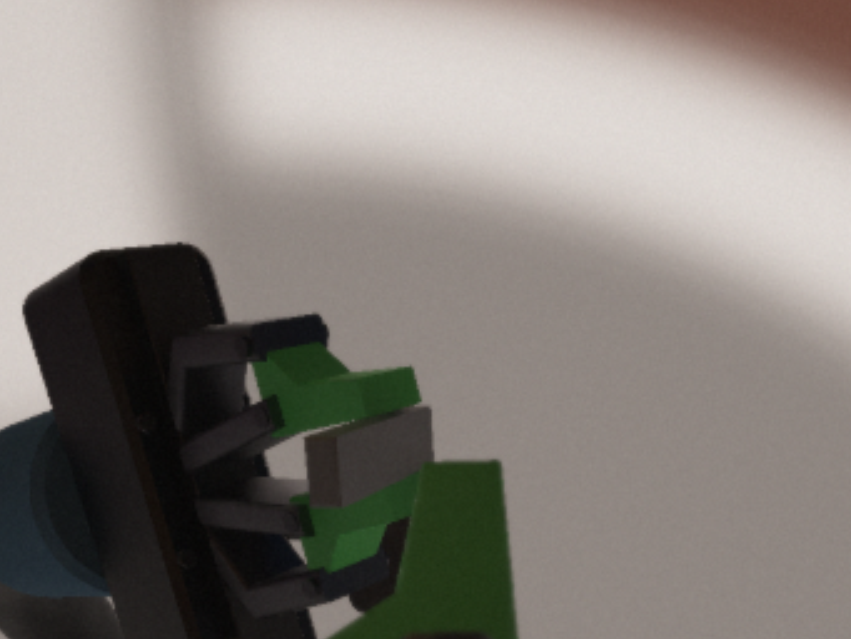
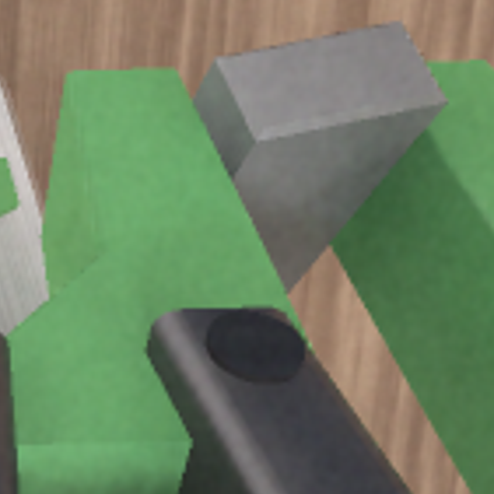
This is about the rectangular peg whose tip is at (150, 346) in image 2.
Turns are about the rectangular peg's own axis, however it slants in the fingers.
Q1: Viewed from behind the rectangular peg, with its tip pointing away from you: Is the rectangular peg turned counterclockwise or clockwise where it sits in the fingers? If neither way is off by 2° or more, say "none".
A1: Counterclockwise
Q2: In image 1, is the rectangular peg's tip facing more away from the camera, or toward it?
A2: Toward
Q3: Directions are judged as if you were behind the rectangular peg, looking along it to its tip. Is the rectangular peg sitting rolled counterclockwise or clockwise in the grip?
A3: Counterclockwise
